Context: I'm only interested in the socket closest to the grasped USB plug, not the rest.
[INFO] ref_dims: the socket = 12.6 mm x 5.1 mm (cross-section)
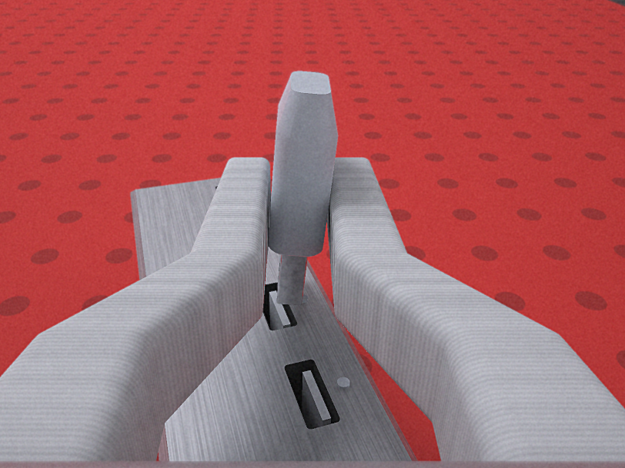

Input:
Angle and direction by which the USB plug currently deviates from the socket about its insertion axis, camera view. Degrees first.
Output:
17.5° clockwise

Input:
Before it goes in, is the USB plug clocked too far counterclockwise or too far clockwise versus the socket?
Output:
clockwise

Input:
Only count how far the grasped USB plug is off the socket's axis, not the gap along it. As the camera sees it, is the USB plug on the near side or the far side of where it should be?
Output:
the far side

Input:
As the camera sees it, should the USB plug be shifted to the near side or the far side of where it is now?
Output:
the near side

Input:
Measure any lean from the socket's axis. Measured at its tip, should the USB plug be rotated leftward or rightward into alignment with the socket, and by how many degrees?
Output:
Rightward, 4.9°

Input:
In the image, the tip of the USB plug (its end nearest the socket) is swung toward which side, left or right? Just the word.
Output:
left

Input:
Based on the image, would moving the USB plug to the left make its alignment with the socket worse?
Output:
No

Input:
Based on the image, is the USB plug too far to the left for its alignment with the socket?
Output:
No

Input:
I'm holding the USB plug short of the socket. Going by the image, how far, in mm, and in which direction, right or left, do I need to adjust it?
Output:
2.8 mm, left
